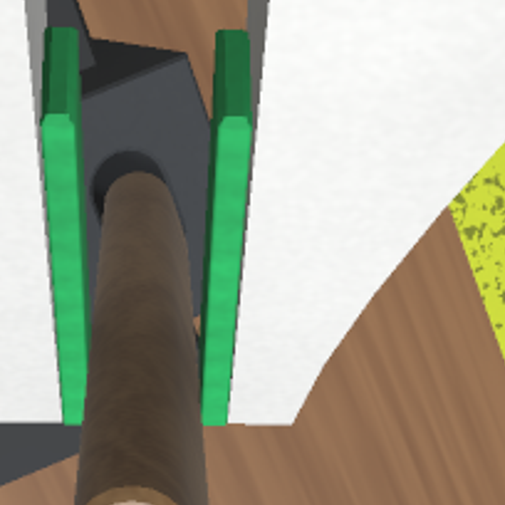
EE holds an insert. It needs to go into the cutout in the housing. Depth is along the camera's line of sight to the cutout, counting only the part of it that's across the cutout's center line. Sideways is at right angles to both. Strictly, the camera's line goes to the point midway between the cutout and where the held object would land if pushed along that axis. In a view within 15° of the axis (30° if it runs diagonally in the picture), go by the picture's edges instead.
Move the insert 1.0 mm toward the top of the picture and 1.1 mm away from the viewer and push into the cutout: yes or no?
No. That move goes the wrong way. Tilt the insert's back end 12° toward the top of the picture and 12° away from the viewer, pivoting on its tip. Shift the insert 1.0 mm toward the top of the picture and 1.1 mm toward the viewer. Then guide it straight in.
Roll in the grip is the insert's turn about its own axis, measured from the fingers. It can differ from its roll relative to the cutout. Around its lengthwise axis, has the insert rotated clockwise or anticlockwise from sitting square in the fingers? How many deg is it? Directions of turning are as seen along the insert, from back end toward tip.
Anticlockwise, 18°
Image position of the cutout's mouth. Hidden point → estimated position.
(138, 211)
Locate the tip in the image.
(146, 227)
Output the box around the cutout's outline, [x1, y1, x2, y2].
[93, 151, 181, 271]
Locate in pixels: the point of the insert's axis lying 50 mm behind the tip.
(145, 406)
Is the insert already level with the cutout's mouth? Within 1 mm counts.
Yes
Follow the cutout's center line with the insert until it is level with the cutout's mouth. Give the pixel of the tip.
(143, 226)
